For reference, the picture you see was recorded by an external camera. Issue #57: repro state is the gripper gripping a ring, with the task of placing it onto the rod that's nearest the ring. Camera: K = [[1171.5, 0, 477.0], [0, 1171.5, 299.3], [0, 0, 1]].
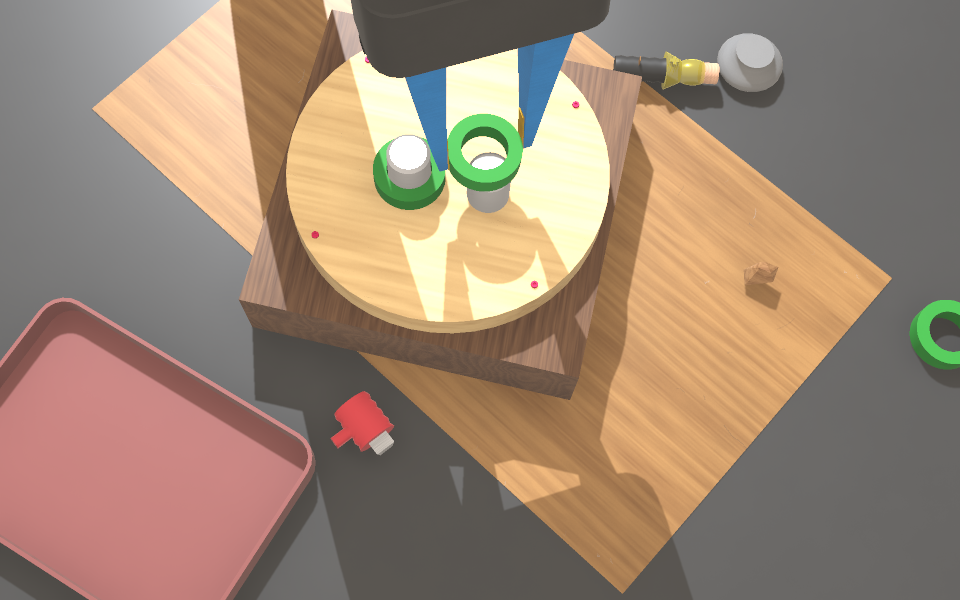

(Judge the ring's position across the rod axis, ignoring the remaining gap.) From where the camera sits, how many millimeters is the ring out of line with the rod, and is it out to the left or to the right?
4.3 mm, to the left

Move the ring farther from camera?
No

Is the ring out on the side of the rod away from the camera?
Yes

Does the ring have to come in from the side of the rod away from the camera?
Yes
